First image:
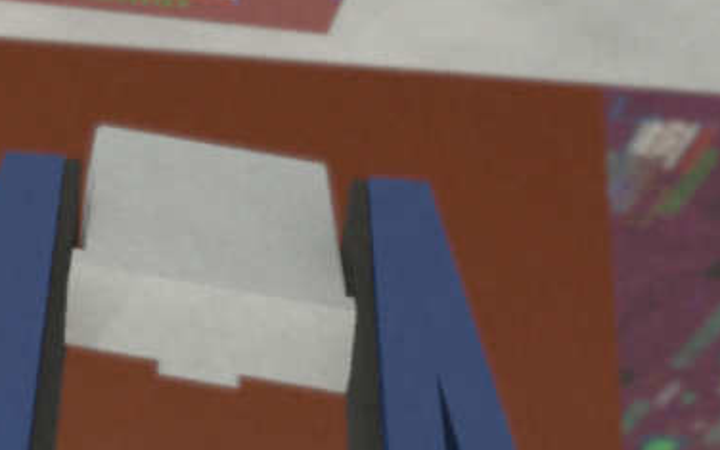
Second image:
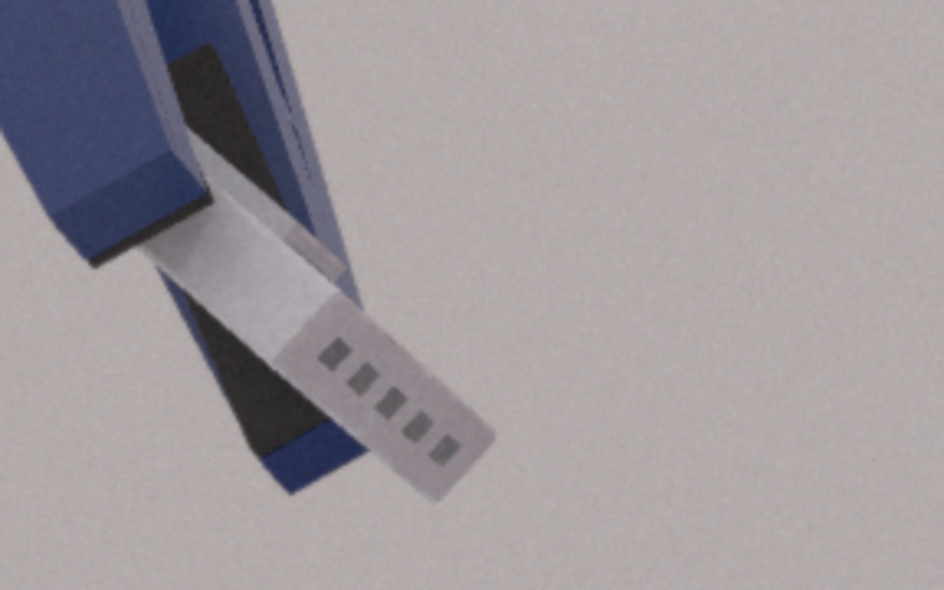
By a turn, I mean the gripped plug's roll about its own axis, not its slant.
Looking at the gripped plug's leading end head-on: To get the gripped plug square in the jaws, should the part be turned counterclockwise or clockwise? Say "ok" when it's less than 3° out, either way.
clockwise
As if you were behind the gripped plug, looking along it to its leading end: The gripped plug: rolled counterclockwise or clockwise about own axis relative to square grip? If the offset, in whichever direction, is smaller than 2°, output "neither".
clockwise
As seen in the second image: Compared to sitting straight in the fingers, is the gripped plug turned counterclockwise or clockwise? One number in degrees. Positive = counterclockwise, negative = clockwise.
7
